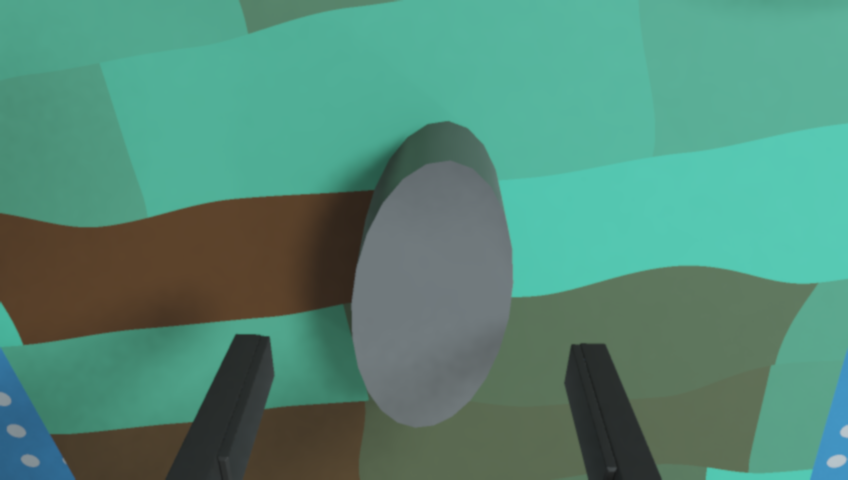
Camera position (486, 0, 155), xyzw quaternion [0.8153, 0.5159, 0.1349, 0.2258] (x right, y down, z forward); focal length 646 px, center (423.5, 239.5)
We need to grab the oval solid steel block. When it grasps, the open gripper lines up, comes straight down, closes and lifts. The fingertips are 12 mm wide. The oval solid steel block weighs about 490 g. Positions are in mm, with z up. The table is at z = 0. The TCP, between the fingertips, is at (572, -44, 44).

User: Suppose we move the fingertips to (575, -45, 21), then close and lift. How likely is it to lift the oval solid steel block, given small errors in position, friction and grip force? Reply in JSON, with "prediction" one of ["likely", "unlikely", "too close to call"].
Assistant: {"prediction": "likely"}

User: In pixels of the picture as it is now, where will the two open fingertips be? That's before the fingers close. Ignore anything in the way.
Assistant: (296, 303) and (552, 310)
